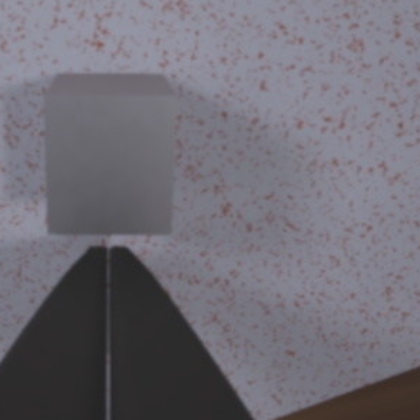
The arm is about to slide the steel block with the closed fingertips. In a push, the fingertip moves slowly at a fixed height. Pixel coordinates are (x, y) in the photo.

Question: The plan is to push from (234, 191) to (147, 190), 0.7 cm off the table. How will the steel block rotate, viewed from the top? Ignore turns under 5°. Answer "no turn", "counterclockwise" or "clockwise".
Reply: clockwise
